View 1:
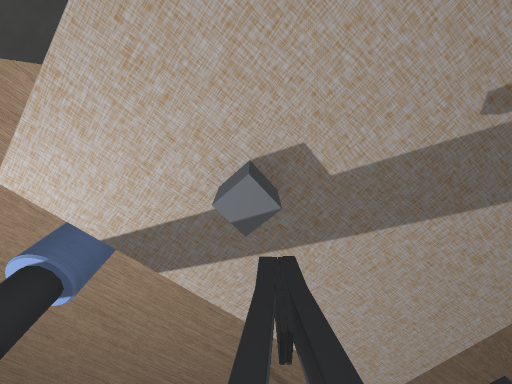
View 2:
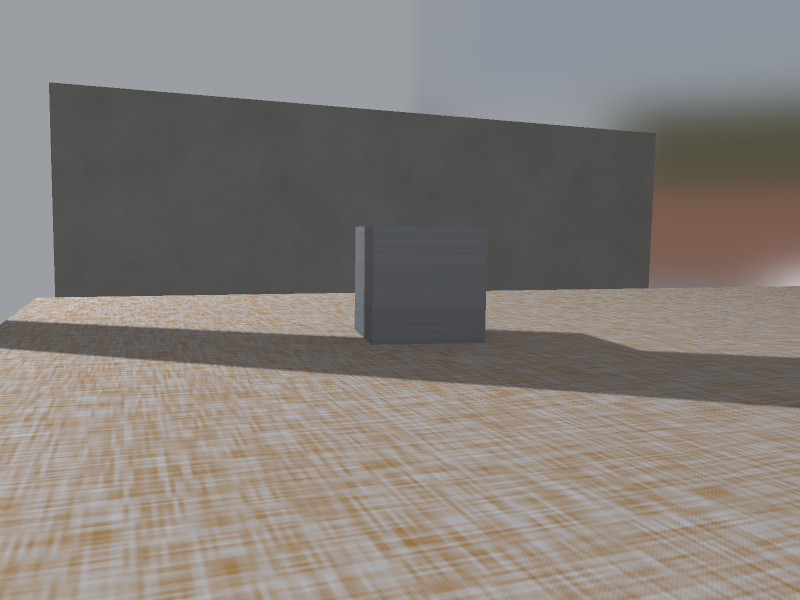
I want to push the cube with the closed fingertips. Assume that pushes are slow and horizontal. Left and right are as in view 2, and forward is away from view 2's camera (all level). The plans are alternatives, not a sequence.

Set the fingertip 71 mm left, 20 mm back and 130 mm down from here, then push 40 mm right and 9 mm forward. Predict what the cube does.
It slides along with almost no turn.

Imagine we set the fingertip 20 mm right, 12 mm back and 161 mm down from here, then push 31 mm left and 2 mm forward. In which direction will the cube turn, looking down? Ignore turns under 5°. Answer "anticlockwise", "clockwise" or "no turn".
no turn
